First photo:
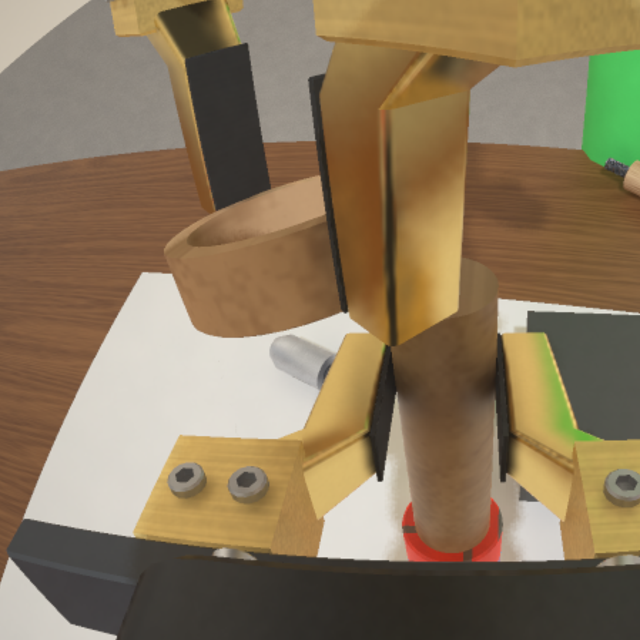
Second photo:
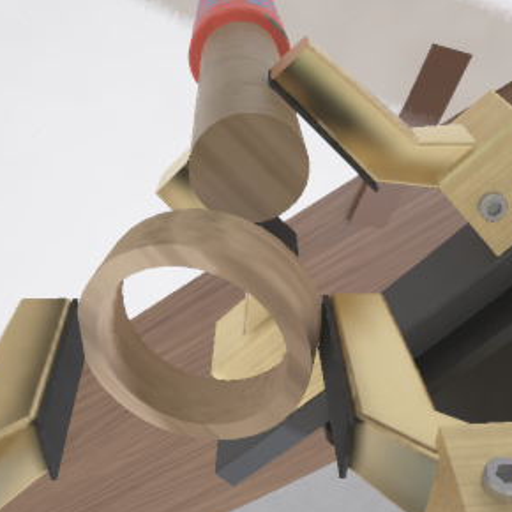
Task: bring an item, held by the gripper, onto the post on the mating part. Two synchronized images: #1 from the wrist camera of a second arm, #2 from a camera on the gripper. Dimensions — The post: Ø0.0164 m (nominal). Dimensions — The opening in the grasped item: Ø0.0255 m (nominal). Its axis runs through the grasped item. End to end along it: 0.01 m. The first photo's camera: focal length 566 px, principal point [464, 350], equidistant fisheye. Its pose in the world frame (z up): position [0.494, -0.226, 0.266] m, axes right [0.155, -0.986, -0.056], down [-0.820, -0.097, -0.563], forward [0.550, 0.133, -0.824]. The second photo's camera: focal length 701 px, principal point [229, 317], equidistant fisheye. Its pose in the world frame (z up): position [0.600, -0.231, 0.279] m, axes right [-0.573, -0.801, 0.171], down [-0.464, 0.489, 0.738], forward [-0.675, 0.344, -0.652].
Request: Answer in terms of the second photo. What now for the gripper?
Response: Swing the item's rear end 14° right, pivoting on its leading end. Move the item 5.7 mm right and 17.8 mm to the near side. Then push it straight on.
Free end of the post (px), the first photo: [441, 284]
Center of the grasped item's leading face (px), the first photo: [306, 276]
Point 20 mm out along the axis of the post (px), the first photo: [436, 152]
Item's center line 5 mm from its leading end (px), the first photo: [295, 239]
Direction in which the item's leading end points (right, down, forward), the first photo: [0.18, 0.85, 0.49]
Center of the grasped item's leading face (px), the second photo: [209, 309]
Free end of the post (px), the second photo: [249, 169]
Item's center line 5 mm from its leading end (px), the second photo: [199, 330]
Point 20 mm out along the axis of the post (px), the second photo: [255, 242]
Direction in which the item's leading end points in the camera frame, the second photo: [0.23, -0.57, 0.79]
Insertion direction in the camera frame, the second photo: [-0.01, -0.58, 0.81]
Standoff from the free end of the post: 7.2 mm
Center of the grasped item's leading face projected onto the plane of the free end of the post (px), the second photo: [209, 281]
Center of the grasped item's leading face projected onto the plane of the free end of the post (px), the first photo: [315, 321]
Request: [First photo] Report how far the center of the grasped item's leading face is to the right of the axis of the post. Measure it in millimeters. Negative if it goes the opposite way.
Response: -18.0
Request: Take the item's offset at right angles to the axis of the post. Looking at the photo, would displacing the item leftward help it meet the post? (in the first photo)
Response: No
